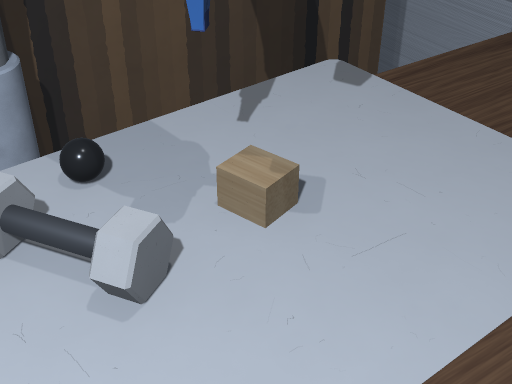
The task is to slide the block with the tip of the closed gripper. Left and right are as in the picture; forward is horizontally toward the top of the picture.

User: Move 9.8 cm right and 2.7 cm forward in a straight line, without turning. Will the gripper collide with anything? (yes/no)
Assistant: no
